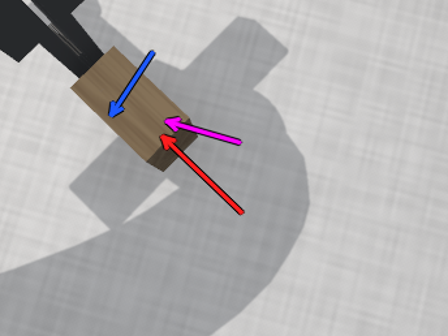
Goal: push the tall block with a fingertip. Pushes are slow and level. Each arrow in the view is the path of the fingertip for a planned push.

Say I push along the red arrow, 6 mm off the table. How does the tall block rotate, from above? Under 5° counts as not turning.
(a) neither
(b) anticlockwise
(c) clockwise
a
